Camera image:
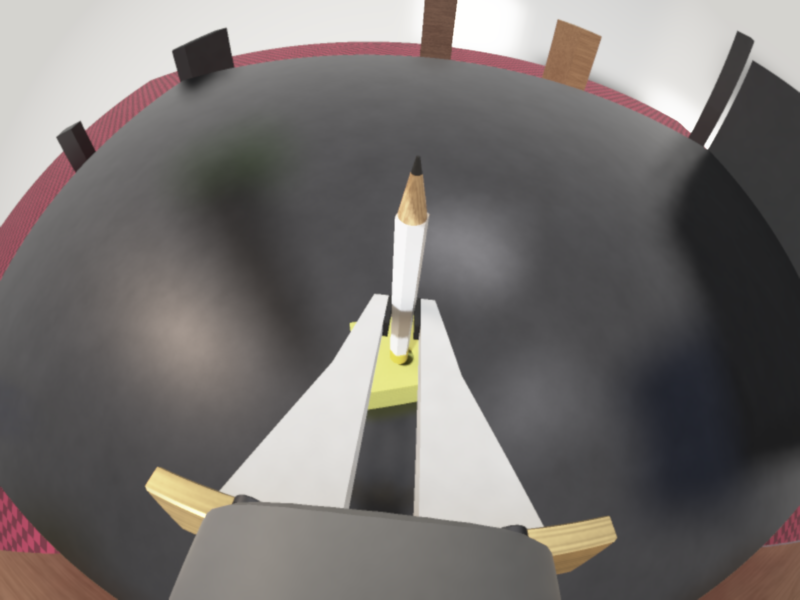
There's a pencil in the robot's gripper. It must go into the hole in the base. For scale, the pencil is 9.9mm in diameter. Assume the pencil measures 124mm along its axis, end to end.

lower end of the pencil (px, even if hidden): [398, 356]
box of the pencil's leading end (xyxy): [391, 350, 405, 362]
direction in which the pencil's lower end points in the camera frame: [-0.04, 0.54, 0.84]
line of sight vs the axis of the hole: 23°
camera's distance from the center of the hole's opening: 17.7 cm
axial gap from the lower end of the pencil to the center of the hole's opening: 0 mm
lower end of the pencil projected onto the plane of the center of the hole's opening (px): [398, 356]
